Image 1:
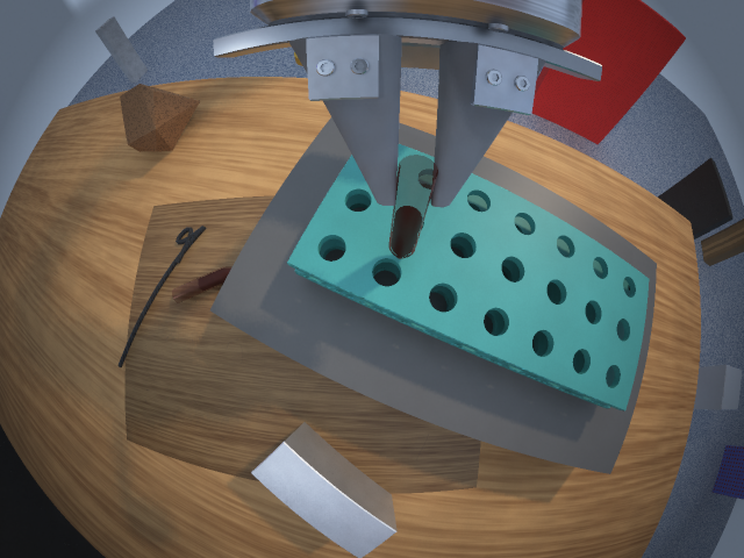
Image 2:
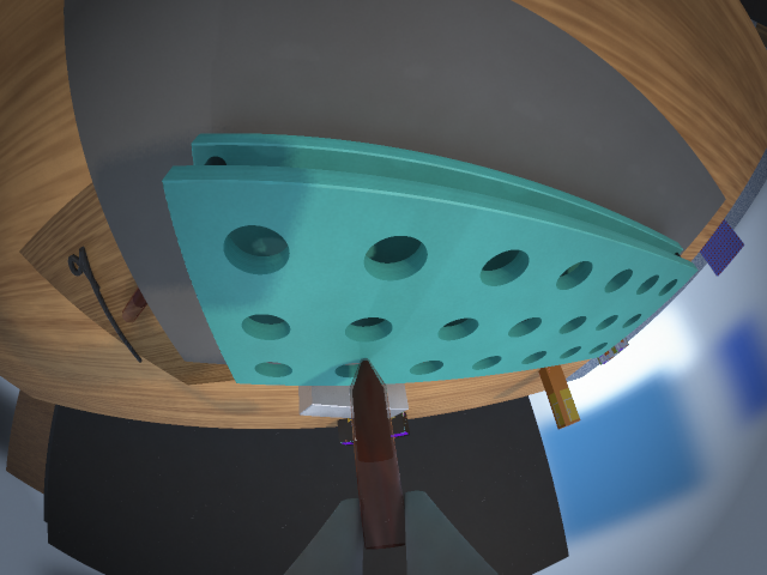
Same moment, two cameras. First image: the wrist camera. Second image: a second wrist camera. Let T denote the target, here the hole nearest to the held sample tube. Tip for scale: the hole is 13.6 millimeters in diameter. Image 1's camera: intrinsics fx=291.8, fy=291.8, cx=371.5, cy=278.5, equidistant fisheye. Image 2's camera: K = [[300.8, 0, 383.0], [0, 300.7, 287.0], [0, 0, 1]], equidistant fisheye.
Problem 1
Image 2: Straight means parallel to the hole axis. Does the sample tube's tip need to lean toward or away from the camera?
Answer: It needs to lean toward the camera.
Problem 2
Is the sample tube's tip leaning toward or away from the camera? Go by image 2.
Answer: It's leaning away from the camera.
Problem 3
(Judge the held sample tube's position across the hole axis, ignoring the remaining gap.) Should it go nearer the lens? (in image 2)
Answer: No
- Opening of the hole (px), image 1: [386, 272]
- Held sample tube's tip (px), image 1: [399, 256]
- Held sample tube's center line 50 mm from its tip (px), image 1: [414, 189]
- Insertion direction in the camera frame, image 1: [0.00, 0.26, 0.97]
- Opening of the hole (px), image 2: [353, 370]
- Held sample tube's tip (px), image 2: [364, 360]
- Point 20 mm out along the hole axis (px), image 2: [359, 423]
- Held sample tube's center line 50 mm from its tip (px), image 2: [383, 513]
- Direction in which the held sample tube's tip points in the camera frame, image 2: [-0.12, -0.71, 0.70]
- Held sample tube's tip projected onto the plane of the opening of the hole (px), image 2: [364, 359]
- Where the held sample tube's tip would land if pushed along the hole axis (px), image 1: [399, 256]
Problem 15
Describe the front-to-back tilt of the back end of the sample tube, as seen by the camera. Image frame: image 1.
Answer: Leaning away from the camera
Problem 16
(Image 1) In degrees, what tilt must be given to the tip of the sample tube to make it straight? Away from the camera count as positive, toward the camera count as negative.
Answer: +6°
